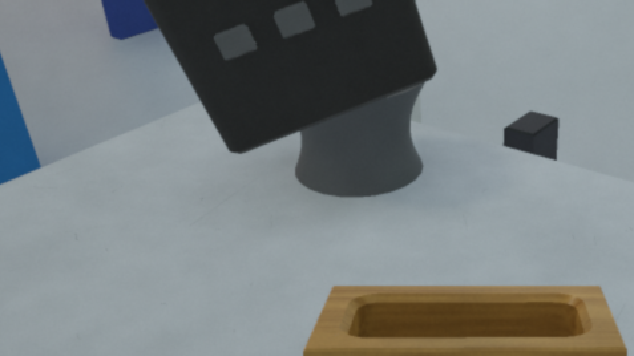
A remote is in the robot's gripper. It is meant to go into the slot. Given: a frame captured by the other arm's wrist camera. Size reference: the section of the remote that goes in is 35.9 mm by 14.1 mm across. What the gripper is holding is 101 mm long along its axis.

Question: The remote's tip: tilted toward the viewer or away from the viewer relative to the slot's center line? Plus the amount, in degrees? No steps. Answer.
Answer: 21.4° away

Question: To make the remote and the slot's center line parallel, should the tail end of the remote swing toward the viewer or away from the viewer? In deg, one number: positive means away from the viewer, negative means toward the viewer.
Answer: 21.4

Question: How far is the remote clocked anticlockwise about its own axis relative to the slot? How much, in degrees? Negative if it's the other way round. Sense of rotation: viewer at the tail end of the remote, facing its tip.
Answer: 14.2

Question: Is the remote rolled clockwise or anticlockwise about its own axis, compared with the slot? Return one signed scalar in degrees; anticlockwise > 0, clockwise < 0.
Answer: 14.2

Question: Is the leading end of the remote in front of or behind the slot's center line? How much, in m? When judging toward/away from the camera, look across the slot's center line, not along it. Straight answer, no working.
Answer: 0.0089 m behind

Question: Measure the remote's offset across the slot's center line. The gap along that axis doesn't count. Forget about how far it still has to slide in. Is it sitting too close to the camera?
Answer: No

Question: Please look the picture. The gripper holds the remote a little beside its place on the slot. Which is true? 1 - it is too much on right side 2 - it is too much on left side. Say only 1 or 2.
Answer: 2

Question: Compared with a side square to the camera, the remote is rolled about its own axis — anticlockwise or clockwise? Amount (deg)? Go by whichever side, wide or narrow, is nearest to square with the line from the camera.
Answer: 1.3° clockwise
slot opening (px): (467, 313)
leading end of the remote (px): (330, 100)
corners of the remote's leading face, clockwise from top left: (231, 121), (417, 49), (434, 78), (237, 155)
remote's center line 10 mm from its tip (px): (306, 45)
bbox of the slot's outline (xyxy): [344, 295, 587, 335]
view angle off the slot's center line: 68.2°
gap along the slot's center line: 0.0354 m
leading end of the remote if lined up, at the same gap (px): (465, 107)
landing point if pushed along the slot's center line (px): (344, 300)
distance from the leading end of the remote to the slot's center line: 0.0234 m
